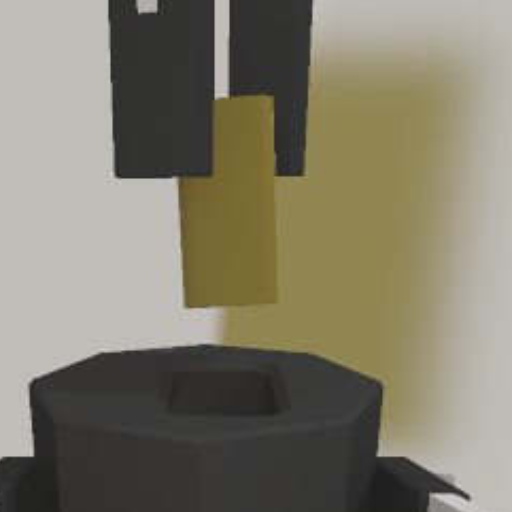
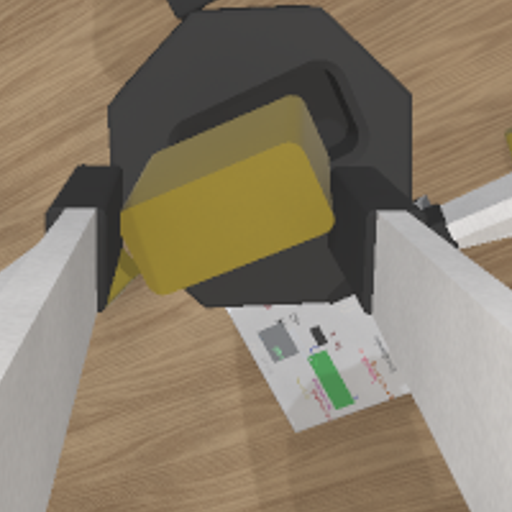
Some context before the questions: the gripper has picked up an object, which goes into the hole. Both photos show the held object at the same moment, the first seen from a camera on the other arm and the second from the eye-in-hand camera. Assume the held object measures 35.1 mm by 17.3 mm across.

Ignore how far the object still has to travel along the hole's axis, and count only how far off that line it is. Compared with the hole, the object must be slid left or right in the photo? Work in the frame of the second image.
Right
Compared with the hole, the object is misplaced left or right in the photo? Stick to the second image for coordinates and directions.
Left
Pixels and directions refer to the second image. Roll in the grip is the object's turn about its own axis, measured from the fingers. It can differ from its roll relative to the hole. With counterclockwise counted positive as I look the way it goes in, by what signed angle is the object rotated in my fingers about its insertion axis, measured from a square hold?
26°
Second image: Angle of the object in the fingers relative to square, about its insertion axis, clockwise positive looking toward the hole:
-26°
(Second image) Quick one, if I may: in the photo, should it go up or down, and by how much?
Up, 2 mm
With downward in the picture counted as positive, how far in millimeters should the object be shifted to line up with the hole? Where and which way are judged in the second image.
-2 mm
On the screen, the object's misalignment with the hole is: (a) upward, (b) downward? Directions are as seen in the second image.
(b) downward
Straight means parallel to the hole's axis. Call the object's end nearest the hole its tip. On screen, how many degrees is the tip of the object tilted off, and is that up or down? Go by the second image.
7°, up
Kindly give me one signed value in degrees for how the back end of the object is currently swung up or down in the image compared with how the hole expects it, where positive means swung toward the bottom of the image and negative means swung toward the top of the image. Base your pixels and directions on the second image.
+7°
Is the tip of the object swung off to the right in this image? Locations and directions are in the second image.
Yes.
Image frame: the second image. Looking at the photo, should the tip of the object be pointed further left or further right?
It should be pointed further left.
